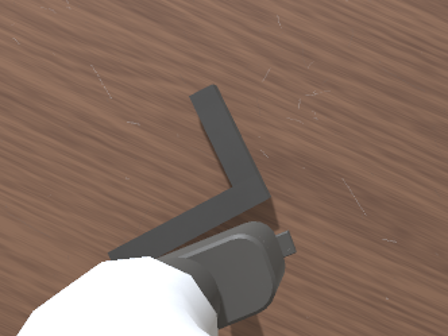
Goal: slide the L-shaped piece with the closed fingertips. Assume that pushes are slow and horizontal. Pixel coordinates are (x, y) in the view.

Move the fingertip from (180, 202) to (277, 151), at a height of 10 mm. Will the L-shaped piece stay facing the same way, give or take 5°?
Yes.
